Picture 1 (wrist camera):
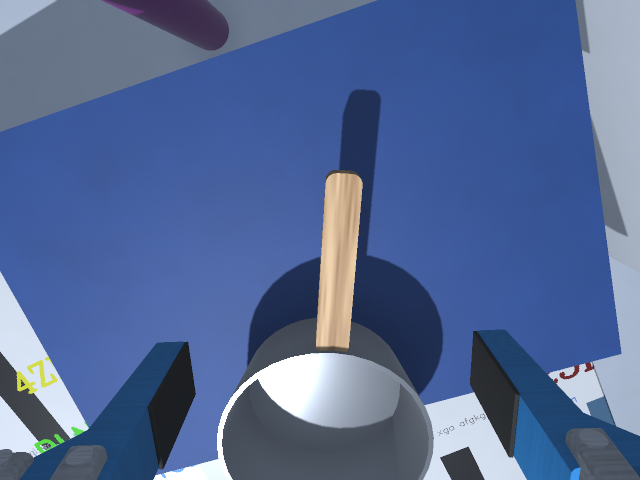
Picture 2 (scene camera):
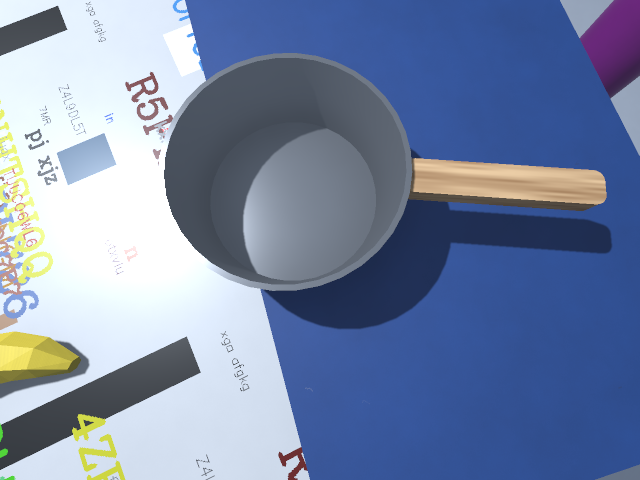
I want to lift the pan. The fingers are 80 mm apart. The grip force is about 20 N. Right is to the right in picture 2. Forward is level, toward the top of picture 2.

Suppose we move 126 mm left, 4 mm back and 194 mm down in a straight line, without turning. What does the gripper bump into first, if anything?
The pan
